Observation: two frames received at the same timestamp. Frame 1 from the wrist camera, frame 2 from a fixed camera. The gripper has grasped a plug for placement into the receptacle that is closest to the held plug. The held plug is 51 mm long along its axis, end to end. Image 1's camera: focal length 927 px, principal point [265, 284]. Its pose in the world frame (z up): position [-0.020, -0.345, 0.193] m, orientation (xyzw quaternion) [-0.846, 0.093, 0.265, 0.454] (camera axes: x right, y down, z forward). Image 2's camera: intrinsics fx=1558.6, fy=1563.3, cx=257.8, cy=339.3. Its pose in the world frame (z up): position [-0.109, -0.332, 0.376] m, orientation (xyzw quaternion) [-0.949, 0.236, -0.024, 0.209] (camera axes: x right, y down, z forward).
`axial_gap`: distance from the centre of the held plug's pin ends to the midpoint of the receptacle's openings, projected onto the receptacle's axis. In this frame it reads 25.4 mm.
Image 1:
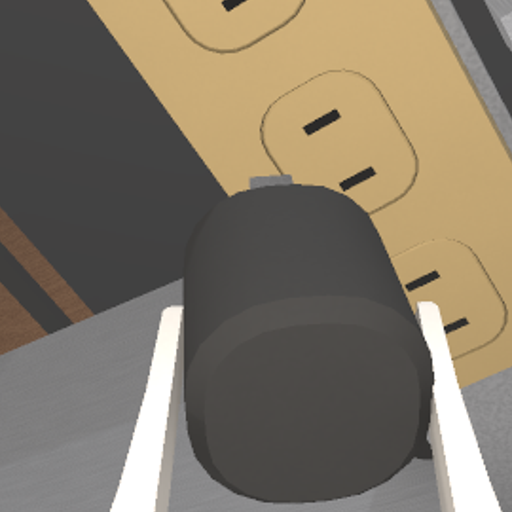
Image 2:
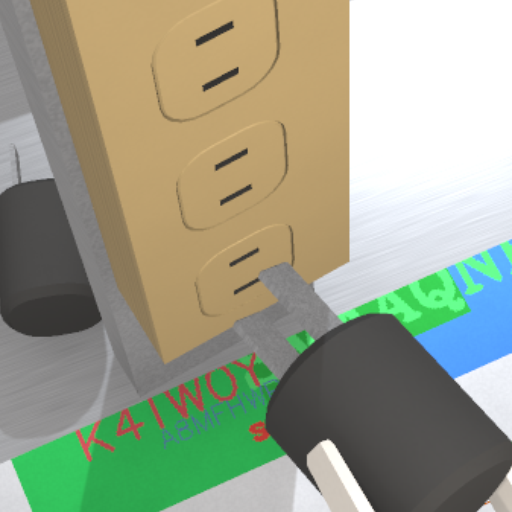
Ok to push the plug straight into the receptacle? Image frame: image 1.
Not yet. Tilt the plug's tail end 7° to the left and 4° away from the viewer, pivoting on its tip. Roll it 30° anticlockwise, as seen from its tail end. Shift the plug 11.3 mm to the right and 0.8 mm away from the viewer. Then guide it straight in.
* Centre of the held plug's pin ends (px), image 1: [271, 217]
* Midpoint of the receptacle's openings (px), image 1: [339, 151]
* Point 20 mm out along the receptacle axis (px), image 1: [343, 205]
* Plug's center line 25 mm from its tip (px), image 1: [288, 298]
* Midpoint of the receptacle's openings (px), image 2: [233, 177]
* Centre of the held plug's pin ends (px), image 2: [258, 293]
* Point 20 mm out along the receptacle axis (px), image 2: [290, 261]
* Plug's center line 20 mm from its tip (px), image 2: [333, 376]
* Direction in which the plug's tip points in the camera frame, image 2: [-0.62, -0.70, 0.35]
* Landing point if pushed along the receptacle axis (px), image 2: [185, 183]
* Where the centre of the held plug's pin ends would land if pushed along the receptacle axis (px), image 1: [275, 147]

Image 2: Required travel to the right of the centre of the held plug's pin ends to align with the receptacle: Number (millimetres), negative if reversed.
7.7

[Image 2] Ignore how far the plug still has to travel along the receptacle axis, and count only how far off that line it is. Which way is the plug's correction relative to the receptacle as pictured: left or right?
Right
